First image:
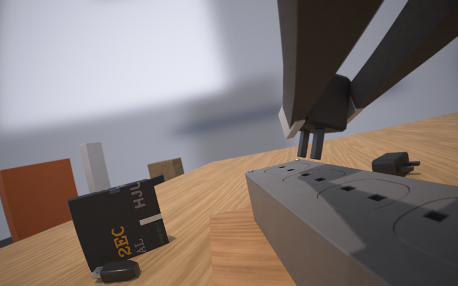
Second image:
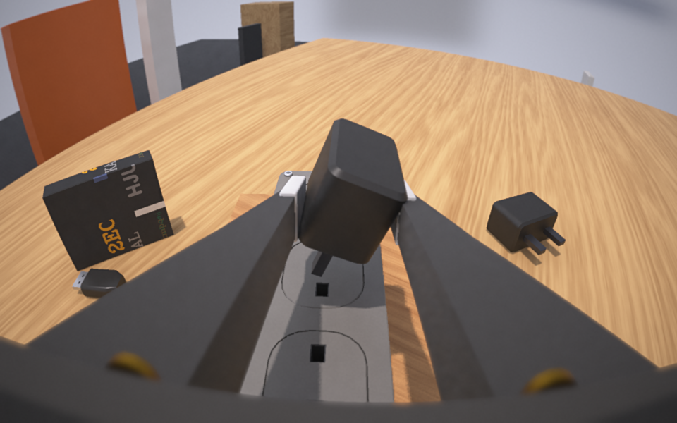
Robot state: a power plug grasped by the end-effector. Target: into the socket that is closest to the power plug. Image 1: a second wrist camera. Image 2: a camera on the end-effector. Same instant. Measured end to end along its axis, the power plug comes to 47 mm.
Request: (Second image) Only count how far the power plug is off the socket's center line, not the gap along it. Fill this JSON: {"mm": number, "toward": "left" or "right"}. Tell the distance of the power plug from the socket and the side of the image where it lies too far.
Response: {"mm": 2, "toward": "left"}
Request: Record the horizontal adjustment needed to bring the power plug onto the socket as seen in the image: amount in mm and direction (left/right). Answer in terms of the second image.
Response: 2 mm right
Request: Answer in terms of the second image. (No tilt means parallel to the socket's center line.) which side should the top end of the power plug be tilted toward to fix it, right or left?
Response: left
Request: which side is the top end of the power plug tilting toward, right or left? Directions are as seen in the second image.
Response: right
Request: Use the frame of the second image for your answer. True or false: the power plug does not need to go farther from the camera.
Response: False
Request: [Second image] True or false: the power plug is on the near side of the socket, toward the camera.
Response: True
